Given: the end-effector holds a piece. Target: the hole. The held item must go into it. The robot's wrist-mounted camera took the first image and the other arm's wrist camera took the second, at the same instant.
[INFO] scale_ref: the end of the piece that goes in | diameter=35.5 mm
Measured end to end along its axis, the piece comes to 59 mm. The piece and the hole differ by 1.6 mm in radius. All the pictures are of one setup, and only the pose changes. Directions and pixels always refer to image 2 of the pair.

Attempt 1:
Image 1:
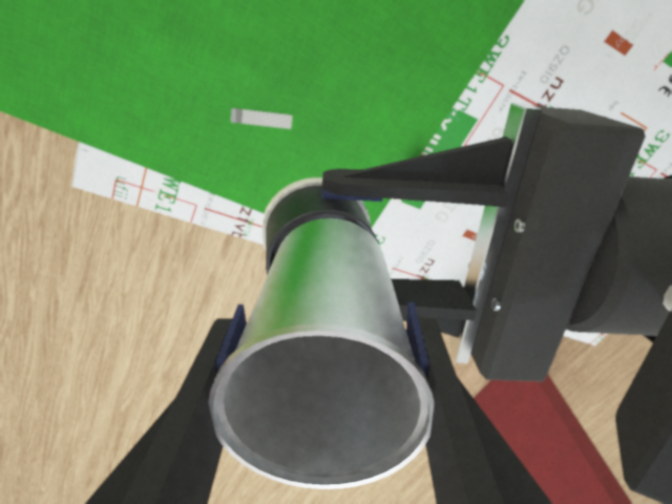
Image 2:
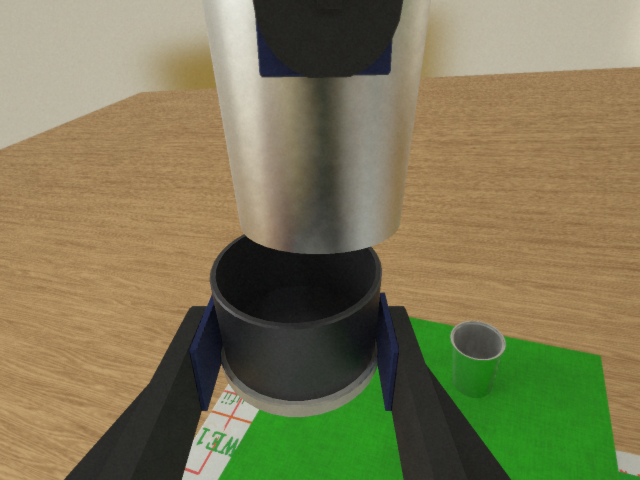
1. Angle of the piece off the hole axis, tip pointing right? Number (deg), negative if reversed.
0
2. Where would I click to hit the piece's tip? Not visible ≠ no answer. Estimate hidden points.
[320, 218]

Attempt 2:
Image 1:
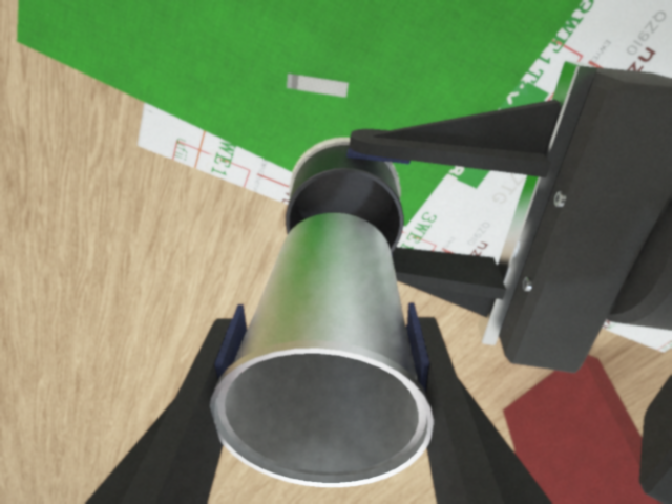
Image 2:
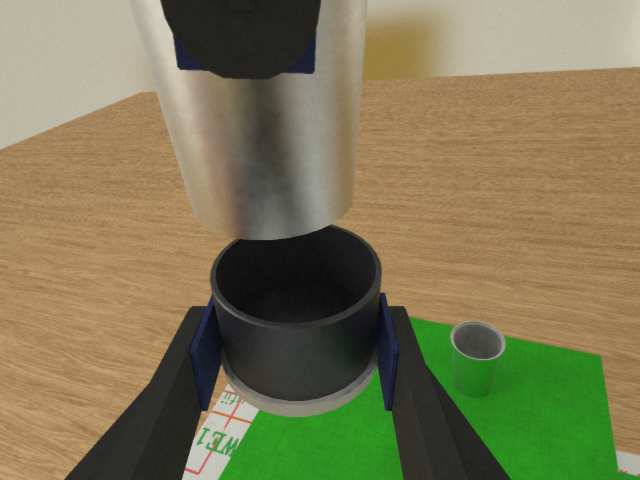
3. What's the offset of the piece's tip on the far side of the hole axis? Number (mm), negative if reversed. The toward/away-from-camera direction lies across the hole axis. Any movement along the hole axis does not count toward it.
2.9
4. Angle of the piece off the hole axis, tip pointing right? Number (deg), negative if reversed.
1
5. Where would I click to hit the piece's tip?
[274, 197]

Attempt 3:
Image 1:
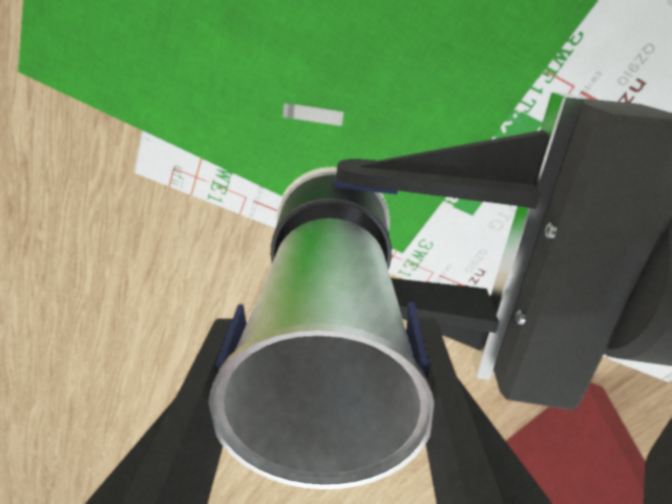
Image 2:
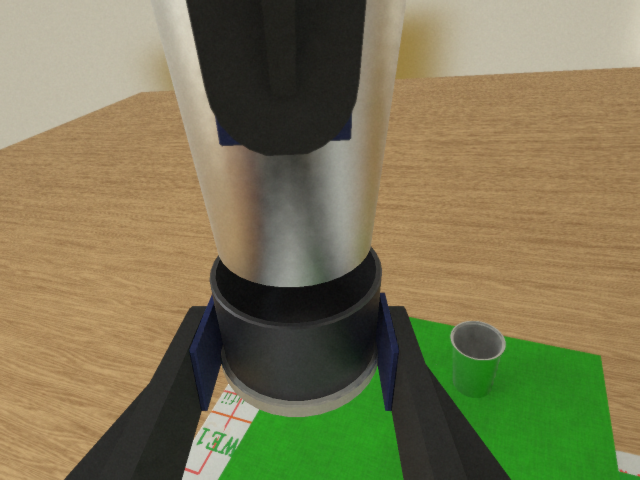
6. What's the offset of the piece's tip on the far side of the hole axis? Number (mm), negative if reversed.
0.0
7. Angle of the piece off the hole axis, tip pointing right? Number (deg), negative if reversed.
0
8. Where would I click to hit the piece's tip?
[294, 236]

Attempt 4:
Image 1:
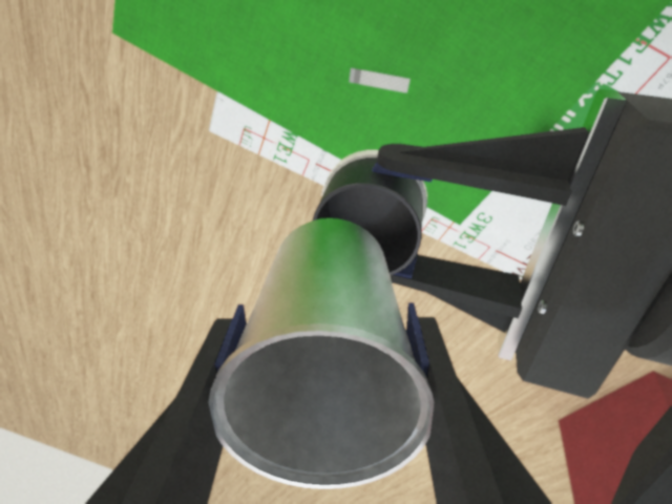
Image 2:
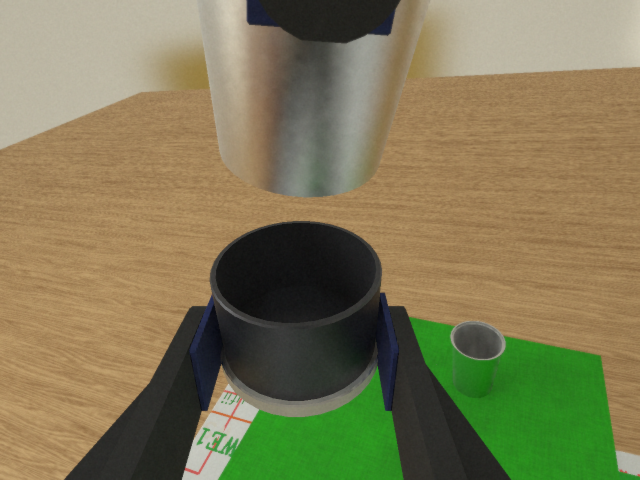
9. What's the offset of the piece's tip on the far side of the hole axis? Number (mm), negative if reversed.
7.9
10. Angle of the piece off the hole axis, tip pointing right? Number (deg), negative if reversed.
-6
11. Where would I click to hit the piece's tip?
[301, 148]

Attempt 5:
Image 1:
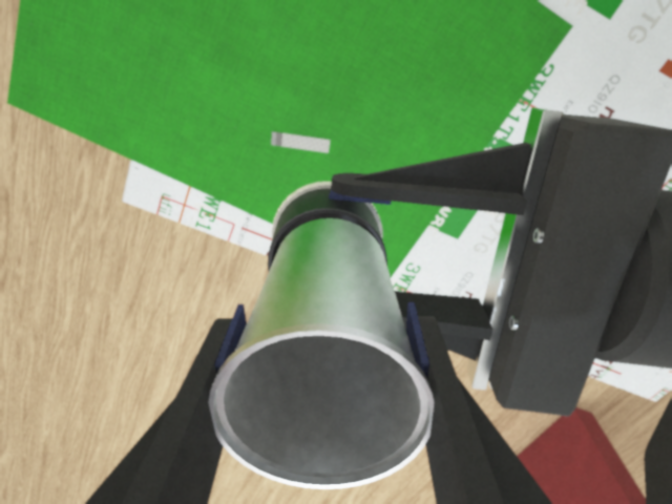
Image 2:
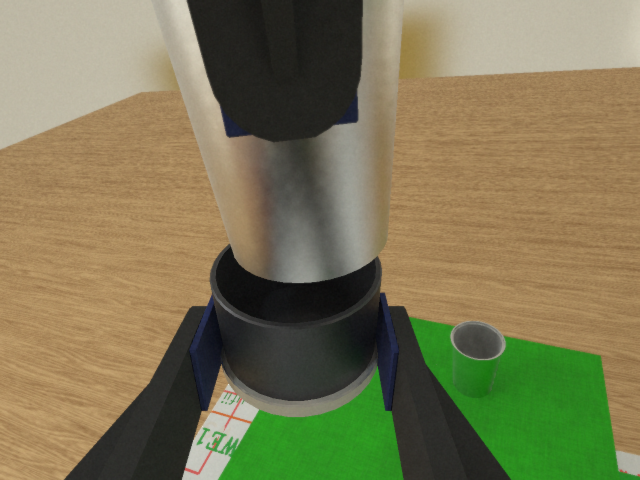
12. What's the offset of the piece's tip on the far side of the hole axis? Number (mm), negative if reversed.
-0.8
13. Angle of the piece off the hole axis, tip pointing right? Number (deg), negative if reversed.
4
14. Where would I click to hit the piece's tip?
[309, 234]
